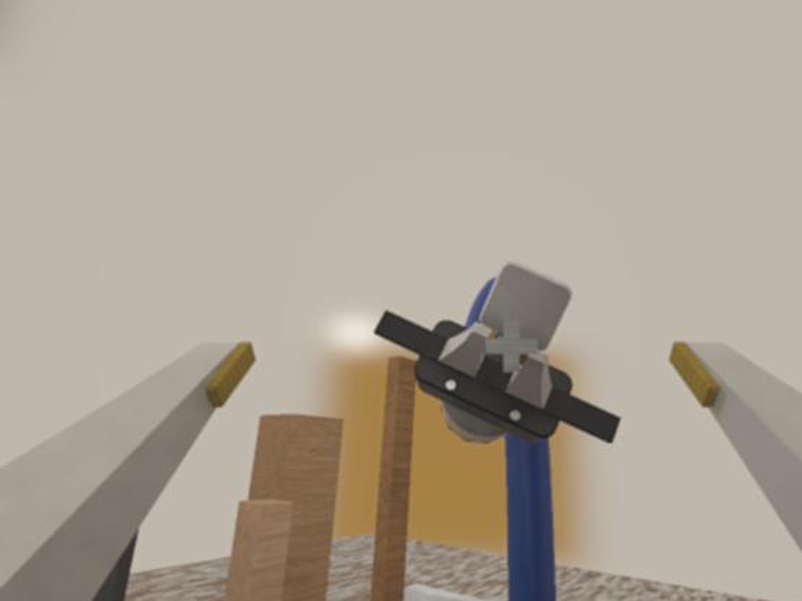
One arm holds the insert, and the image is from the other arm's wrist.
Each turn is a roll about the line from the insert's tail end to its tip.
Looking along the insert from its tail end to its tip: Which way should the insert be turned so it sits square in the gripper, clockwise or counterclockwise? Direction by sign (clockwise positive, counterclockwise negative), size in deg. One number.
-24
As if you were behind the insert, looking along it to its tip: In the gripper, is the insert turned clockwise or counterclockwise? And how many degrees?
clockwise, 24°
